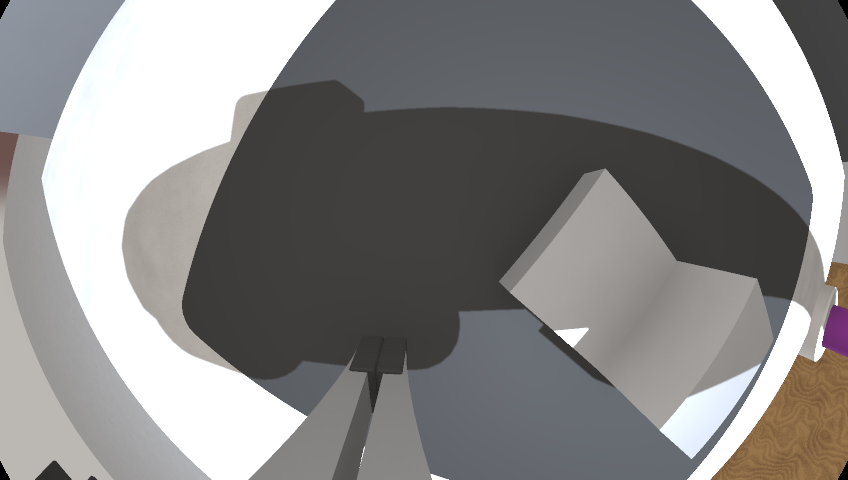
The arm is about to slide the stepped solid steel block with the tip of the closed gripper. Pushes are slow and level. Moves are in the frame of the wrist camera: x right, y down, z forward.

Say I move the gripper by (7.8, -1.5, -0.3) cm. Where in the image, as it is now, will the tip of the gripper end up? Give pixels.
(595, 311)

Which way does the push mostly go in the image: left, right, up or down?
right

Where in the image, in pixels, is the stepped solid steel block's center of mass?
(660, 331)

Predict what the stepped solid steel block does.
It slides, and turns clockwise by about 25° (seen from above).
